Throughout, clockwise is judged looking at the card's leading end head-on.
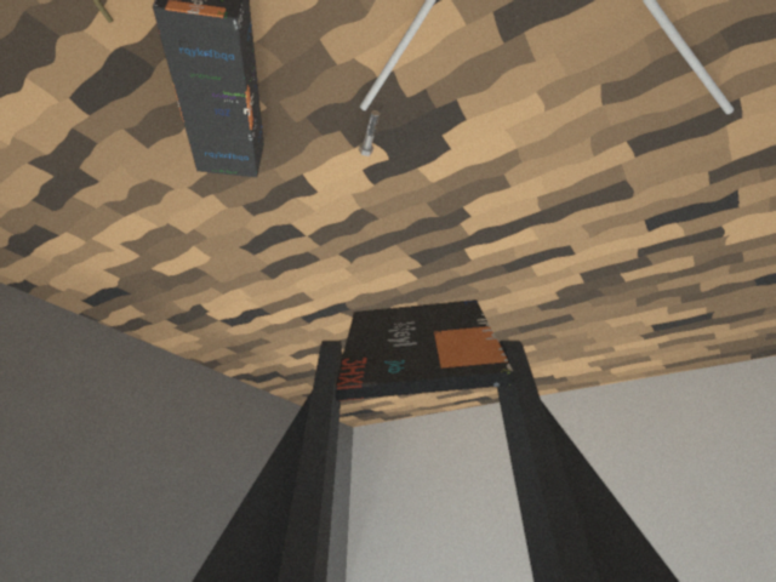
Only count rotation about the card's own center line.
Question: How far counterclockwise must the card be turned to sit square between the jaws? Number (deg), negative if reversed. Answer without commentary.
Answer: 6
